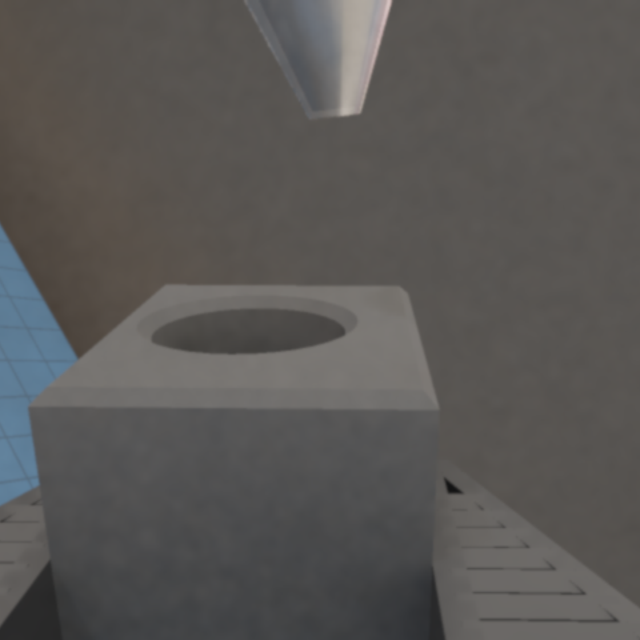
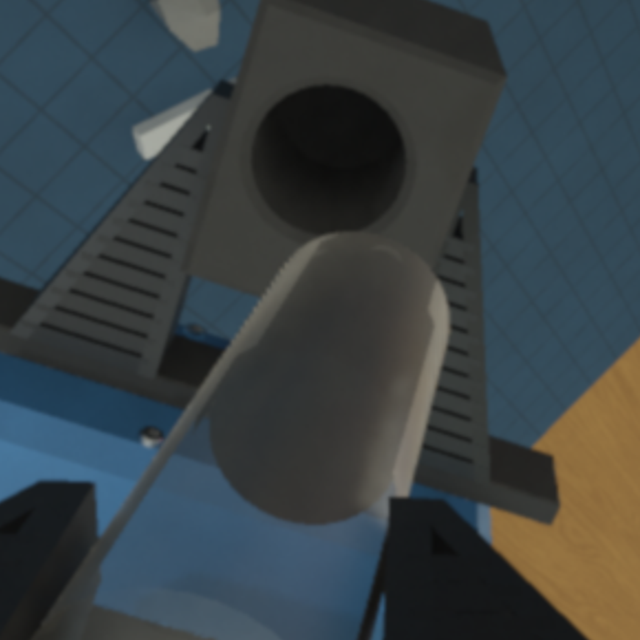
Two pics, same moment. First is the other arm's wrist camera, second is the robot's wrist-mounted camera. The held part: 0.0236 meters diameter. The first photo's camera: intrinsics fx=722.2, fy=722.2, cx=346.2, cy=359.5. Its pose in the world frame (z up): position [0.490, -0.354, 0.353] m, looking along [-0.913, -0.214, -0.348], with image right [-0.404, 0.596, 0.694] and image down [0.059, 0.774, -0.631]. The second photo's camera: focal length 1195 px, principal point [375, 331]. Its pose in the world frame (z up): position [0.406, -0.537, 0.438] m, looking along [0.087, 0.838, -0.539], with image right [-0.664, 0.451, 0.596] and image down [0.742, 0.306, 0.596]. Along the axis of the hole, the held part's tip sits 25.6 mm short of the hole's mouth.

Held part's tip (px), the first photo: [334, 116]
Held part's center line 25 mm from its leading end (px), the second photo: [352, 330]
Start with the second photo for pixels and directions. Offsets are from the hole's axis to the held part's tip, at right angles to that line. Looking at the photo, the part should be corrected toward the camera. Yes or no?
Yes
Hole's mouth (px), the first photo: [249, 320]
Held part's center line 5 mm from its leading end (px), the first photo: [329, 69]
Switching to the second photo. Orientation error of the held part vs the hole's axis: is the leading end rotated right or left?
Right
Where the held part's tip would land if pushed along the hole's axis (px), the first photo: [335, 330]
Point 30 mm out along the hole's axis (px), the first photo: [239, 76]
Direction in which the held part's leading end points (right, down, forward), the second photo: [0.15, -0.38, 0.91]
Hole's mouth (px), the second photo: [327, 164]
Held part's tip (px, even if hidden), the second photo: [382, 264]
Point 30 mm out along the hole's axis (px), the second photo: [313, 222]
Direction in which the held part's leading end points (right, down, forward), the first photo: [0.12, 0.93, 0.34]
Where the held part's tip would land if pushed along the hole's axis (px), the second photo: [386, 211]
